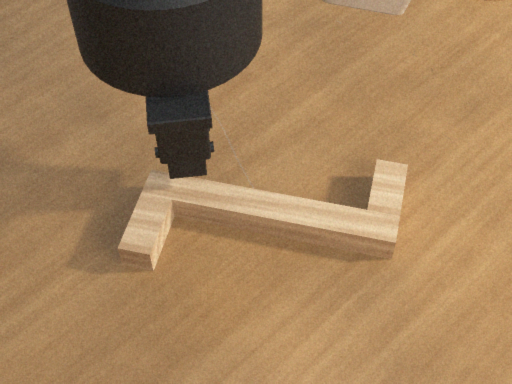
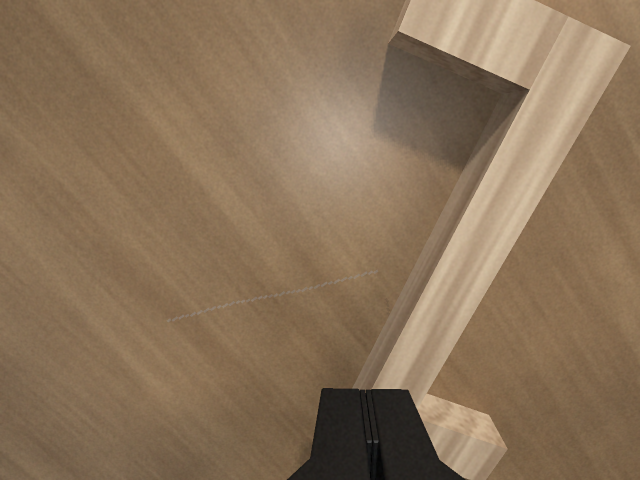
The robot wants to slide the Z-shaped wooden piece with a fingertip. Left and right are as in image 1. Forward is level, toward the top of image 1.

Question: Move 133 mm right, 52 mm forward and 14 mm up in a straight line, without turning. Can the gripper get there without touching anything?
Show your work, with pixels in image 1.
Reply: Path of the gripper's tip: [186, 158] to [465, 56]
Height above the table: 22 mm to 36 mm
Nothing is in the way.
Answer: Yes
